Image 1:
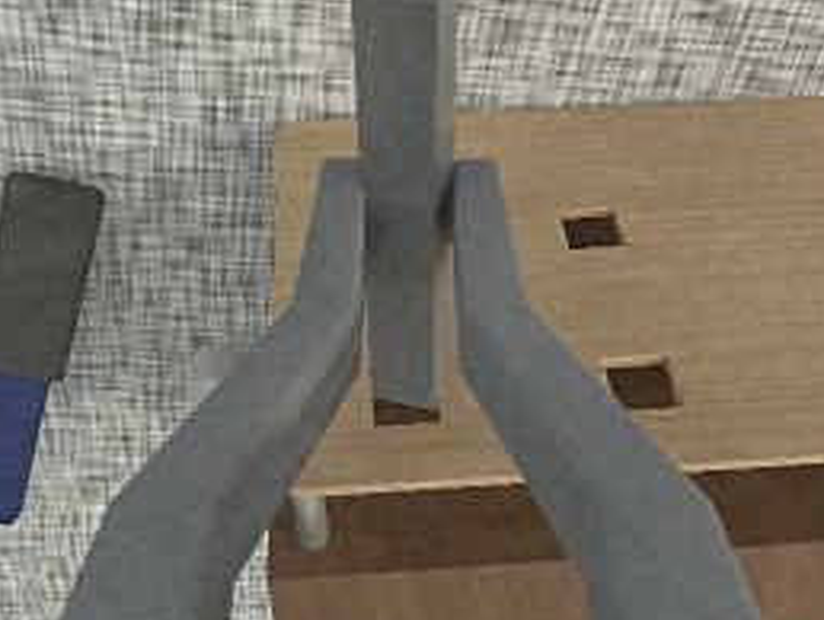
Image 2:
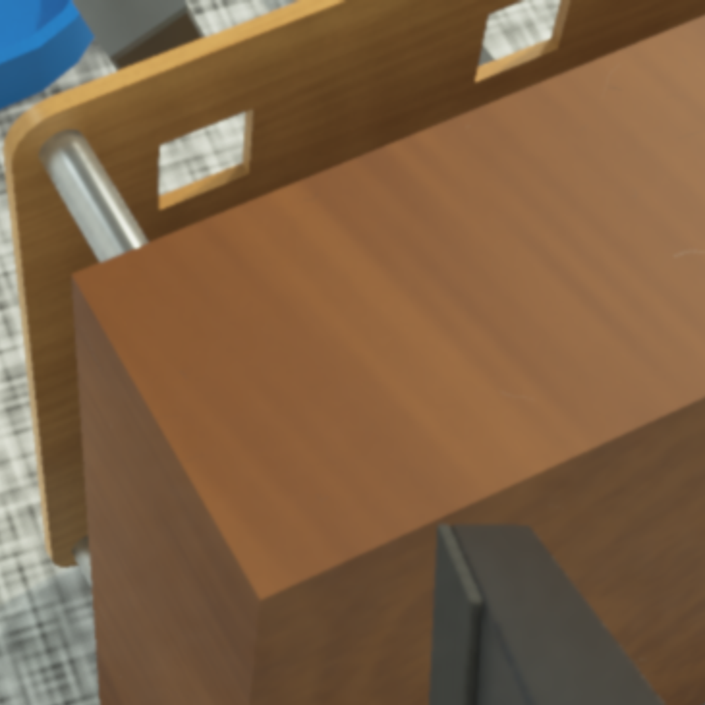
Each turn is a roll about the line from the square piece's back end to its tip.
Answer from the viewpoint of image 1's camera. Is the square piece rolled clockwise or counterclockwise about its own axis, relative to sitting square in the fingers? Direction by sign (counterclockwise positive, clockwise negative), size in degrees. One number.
-16
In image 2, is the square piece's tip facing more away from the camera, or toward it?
toward
